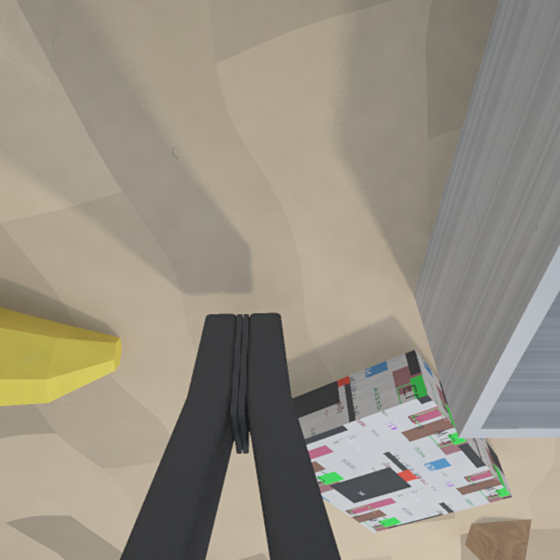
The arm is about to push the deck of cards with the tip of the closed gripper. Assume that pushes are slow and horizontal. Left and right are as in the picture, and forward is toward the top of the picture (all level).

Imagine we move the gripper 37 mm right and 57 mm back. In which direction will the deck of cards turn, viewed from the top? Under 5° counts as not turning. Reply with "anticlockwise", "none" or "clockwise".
none

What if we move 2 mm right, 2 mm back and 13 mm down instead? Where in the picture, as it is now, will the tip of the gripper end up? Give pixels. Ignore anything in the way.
[253, 307]
